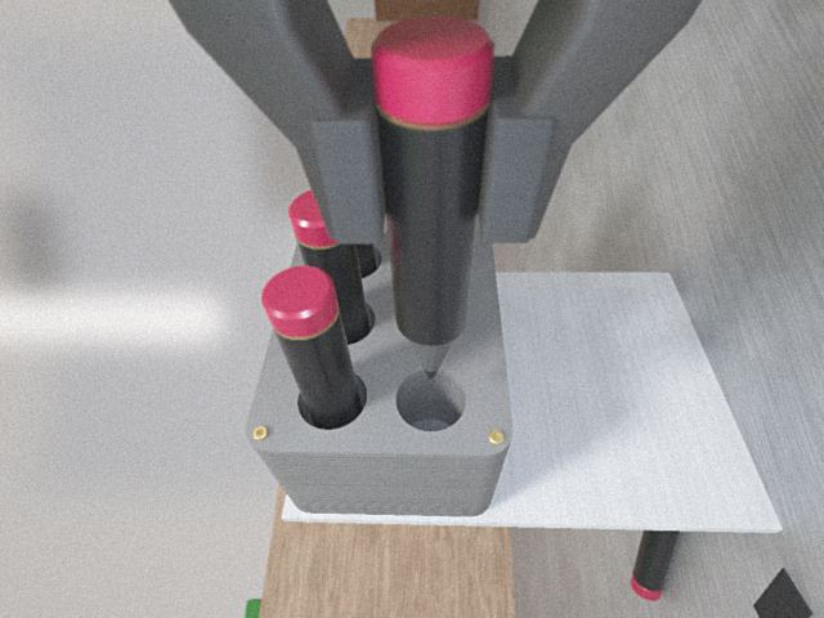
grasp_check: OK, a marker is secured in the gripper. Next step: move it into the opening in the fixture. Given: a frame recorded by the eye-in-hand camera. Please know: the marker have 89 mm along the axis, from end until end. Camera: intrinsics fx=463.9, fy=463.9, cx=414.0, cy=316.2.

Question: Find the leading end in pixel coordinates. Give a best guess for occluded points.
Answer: (431, 377)
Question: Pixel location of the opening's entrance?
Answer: (430, 398)
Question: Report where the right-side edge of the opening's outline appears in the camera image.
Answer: (465, 399)
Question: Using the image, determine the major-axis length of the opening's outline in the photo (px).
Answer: 70 px
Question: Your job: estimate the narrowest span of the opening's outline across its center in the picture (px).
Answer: 62 px
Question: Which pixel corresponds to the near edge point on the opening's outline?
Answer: (430, 431)
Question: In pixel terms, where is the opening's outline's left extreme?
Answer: (395, 398)
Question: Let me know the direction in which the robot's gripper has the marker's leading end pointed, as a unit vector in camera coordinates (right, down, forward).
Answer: [0.03, 0.63, 0.78]
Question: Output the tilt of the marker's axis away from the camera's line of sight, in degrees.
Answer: 32°
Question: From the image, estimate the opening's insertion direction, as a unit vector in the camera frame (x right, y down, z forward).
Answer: [0.03, 0.63, 0.78]
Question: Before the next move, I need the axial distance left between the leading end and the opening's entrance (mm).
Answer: 18.6 mm
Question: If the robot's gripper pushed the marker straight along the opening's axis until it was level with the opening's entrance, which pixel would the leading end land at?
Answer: (430, 408)
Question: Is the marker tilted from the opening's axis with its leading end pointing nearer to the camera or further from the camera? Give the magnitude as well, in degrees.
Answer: 0°
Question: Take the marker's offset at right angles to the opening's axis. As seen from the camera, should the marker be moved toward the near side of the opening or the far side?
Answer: far
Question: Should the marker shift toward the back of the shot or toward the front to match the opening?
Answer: Toward the back
